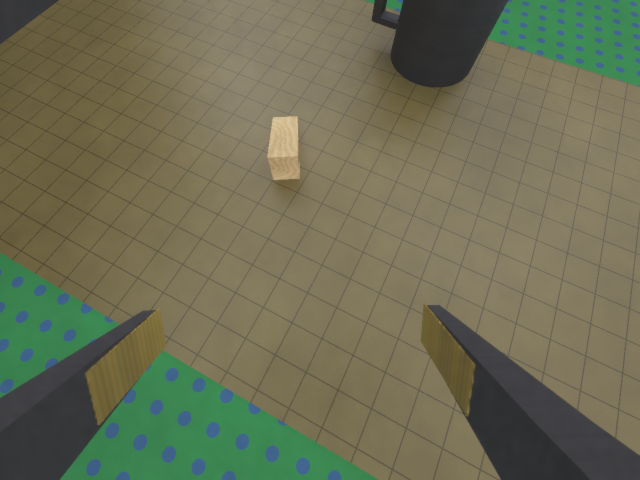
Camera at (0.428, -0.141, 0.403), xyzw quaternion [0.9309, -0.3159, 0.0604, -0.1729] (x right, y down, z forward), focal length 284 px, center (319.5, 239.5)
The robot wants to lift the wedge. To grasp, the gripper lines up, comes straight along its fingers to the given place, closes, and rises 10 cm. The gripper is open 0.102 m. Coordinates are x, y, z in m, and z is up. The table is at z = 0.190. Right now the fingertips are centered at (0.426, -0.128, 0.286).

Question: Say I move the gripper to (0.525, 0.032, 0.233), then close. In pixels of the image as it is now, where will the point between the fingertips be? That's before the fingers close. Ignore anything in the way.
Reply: (283, 89)

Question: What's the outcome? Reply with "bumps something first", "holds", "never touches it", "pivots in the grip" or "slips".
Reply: never touches it
